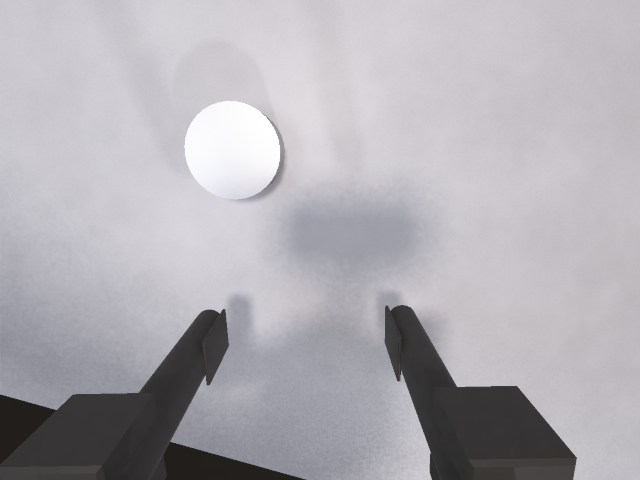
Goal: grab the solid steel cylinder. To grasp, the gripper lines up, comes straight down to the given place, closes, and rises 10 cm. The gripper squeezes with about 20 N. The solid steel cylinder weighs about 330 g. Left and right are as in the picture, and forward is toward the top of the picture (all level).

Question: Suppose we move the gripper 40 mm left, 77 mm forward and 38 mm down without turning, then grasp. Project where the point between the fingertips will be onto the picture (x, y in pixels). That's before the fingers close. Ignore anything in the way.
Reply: [229, 153]

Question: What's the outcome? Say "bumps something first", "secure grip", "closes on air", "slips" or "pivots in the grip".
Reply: secure grip
